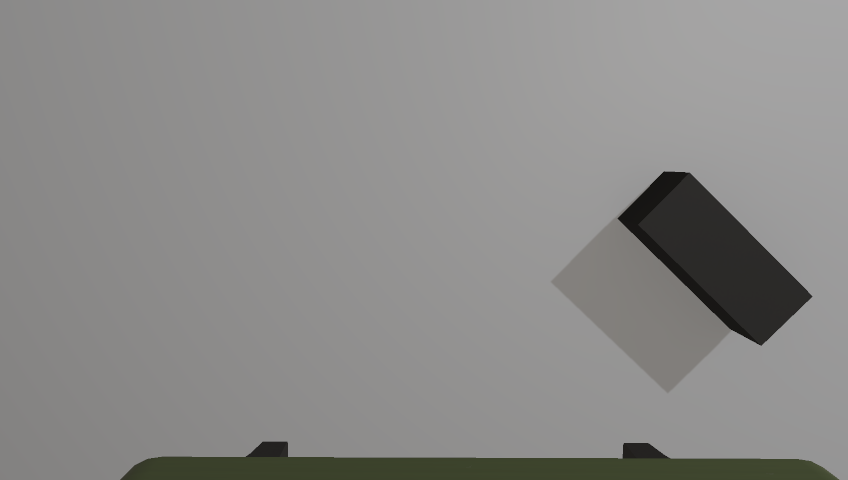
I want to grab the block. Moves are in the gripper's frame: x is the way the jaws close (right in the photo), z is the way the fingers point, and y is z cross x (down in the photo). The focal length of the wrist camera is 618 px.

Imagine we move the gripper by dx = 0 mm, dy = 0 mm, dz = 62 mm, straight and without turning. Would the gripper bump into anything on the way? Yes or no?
Yes
